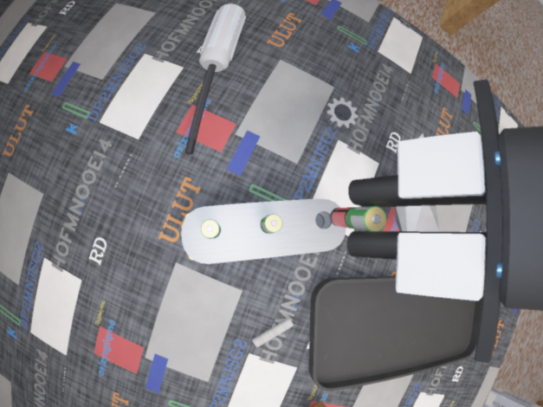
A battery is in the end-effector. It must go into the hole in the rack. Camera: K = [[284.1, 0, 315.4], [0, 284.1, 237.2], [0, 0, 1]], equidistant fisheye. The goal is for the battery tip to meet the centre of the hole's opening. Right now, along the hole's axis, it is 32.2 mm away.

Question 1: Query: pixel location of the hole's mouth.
(323, 220)
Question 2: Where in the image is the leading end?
(338, 217)
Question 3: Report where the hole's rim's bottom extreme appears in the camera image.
(325, 229)
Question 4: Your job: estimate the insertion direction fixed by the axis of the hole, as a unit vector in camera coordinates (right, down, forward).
[-0.31, 0.00, 0.95]
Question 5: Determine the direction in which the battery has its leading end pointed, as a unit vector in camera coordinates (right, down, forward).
[-0.26, -0.09, 0.96]
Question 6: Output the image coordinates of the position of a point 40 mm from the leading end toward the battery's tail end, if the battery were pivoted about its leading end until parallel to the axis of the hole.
(375, 210)
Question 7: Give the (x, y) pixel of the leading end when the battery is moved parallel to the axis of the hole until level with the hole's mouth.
(319, 220)
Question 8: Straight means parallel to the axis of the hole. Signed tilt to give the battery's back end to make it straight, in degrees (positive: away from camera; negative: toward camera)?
+3°
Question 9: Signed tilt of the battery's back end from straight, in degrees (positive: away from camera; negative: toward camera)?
-3°
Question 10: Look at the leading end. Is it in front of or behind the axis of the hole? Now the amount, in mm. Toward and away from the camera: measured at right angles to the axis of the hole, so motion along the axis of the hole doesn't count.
in front, 2.9 mm
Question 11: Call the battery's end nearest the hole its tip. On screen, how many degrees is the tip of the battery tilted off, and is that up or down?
4°, up
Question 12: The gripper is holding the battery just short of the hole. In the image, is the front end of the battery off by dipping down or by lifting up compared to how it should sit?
up
